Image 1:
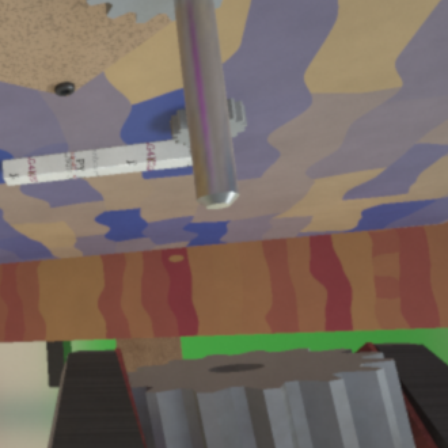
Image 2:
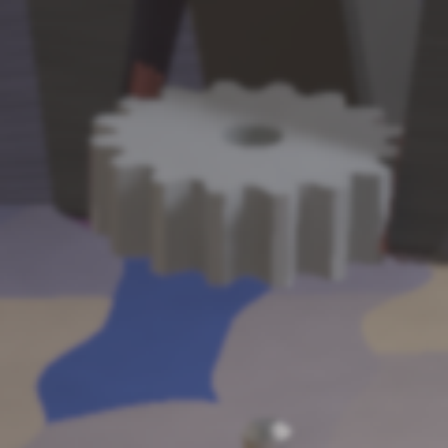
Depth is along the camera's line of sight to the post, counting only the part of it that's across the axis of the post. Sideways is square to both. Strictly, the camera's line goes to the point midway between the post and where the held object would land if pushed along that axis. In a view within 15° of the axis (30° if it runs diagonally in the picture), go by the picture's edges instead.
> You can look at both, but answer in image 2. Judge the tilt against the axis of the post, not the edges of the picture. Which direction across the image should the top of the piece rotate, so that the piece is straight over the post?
Left
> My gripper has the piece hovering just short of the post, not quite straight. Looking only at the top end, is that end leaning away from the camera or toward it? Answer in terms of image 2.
Toward the camera.
